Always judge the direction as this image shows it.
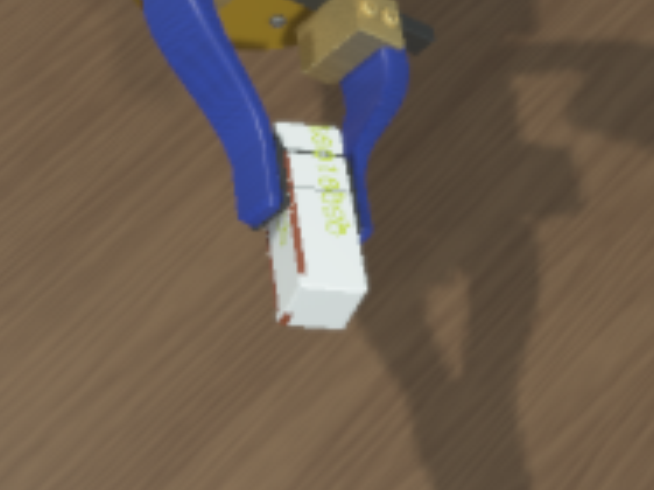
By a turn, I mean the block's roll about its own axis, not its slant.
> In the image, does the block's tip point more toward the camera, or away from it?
Toward
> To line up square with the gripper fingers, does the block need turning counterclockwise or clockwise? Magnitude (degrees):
21.1° clockwise
